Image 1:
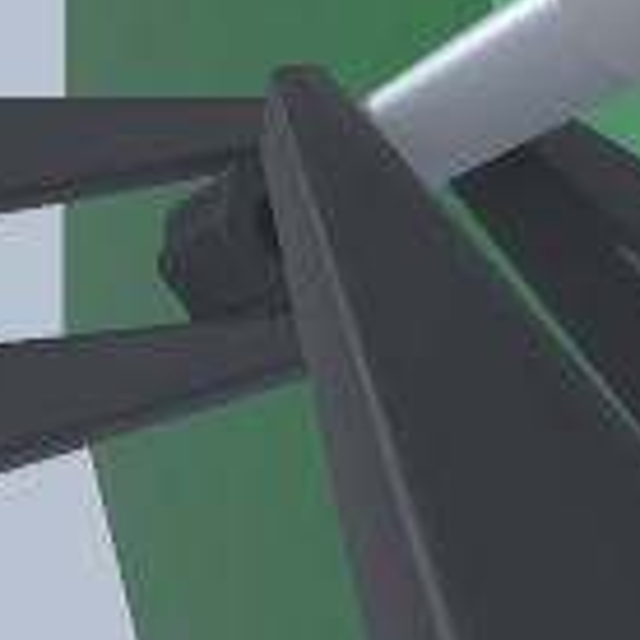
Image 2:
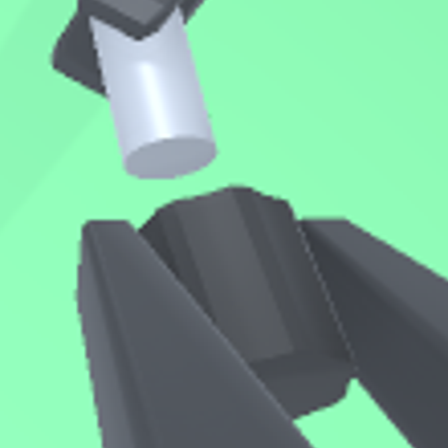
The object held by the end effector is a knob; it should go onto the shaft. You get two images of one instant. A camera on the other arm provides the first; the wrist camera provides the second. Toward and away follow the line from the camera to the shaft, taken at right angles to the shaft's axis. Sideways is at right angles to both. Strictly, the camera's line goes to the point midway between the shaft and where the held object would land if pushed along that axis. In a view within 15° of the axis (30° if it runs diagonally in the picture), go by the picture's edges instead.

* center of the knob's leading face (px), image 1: (301,222)
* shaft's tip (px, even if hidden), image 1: (323,186)
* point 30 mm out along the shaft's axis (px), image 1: (228,242)
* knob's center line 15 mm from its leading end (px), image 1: (239,256)
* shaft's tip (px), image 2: (170,158)
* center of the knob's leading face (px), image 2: (207,230)
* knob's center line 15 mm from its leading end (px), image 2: (258,370)
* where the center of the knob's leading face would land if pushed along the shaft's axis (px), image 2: (189,159)
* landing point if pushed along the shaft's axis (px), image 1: (328,207)
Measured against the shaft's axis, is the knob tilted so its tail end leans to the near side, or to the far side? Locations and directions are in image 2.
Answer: near side
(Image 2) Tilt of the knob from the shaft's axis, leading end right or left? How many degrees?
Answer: left, 5°
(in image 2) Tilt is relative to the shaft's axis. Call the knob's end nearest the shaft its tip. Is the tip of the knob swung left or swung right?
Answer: It's swung left.
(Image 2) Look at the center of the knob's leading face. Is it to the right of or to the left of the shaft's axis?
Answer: right
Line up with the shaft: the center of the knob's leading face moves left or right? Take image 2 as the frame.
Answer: left
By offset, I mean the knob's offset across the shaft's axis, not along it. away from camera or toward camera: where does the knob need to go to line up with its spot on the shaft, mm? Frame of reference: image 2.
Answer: toward camera, 1 mm
